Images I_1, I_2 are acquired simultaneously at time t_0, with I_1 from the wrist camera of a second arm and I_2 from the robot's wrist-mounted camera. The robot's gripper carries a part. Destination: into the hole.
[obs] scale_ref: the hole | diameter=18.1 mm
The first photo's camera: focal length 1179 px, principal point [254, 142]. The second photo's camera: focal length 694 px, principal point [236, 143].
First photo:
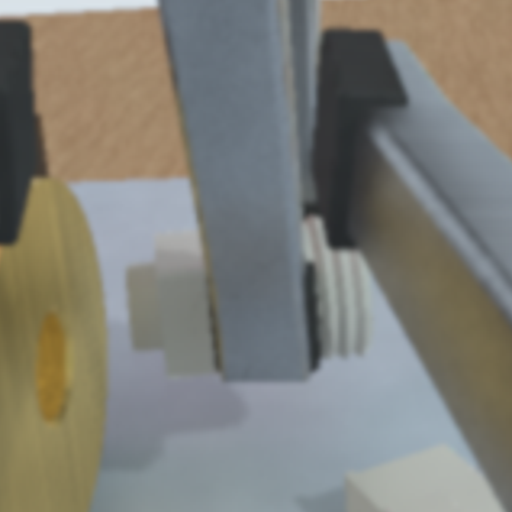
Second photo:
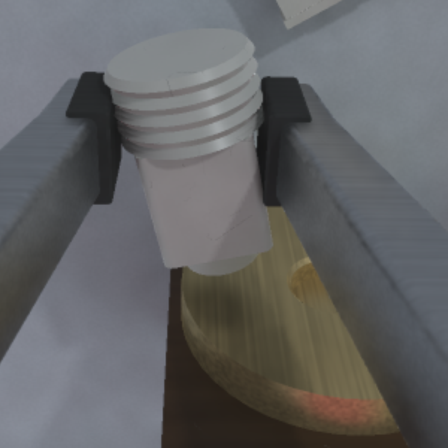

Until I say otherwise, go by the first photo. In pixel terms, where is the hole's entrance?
[55, 366]

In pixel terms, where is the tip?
[130, 308]

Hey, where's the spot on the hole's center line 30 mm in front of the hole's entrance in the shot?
[231, 364]

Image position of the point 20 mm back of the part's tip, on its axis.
[236, 296]

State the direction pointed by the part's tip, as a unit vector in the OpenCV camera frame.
[-0.99, 0.10, -0.07]

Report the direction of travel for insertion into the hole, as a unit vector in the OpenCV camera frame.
[-0.99, 0.04, 0.15]

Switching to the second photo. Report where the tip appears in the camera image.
[222, 251]

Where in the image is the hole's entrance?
[334, 282]

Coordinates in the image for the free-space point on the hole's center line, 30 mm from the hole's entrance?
[351, 156]

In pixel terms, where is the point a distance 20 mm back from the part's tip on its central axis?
[203, 167]

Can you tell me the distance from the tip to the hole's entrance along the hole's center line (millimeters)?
7.2

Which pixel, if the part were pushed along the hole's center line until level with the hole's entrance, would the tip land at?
[221, 279]

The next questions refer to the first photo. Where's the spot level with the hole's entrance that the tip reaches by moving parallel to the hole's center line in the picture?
[92, 308]

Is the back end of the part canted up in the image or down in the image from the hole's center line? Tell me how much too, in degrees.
5° up

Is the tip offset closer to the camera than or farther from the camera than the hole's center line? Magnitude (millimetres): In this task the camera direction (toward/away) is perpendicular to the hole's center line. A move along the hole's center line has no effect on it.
21.6 mm farther

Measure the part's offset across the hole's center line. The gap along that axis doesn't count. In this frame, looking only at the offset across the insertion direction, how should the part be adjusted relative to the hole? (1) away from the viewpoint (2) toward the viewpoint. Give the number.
2

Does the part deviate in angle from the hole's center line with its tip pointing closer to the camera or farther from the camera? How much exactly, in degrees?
12° closer

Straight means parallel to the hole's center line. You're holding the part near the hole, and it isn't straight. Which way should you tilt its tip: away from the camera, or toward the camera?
away

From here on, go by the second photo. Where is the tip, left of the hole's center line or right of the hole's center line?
Left

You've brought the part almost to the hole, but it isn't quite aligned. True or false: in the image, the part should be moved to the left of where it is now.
False
